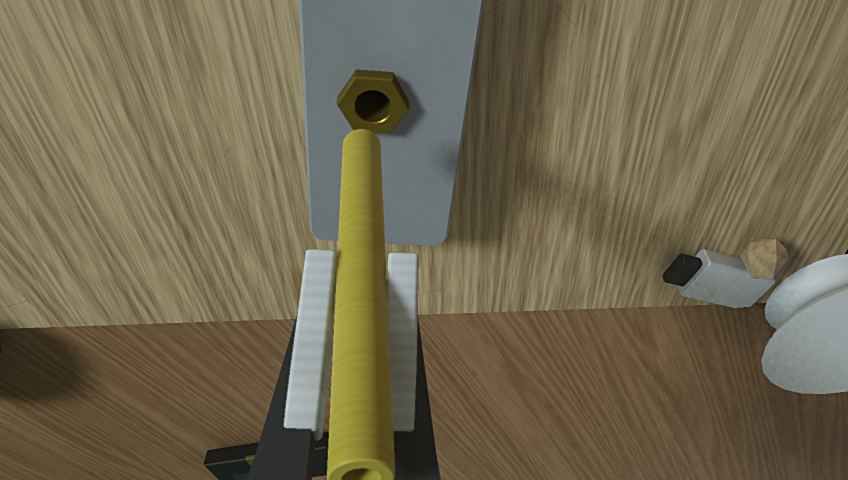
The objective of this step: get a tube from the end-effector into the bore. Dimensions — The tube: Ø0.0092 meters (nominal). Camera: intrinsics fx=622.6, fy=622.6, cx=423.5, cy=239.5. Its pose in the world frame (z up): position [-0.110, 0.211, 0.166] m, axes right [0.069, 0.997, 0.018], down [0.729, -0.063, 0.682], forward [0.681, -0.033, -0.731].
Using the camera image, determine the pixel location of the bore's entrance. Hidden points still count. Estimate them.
(372, 107)
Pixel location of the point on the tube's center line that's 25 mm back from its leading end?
(361, 207)
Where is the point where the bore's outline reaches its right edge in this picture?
(390, 109)
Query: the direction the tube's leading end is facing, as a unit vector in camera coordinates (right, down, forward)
[-0.08, -0.63, 0.77]
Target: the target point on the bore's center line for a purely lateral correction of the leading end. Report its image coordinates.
(369, 142)
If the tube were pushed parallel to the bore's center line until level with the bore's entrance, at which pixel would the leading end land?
(365, 109)
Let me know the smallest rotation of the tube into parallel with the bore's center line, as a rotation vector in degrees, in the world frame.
[4, 3, 0]
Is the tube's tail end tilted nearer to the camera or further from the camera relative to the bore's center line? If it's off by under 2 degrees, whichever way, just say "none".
Nearer
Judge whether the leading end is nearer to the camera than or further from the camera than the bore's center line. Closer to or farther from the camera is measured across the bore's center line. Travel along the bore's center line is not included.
Further
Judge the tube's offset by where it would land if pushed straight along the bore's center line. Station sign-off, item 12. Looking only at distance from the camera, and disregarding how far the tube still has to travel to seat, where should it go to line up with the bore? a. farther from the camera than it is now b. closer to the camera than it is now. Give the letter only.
b
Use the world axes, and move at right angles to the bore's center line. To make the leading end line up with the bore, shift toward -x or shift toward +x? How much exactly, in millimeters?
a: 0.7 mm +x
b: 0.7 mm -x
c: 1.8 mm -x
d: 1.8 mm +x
b
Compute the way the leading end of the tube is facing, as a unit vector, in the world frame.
[0.06, -0.06, -1.00]
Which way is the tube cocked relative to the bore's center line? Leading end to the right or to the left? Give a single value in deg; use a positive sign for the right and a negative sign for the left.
-3
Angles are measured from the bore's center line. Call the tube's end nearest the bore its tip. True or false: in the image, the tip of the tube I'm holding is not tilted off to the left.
False
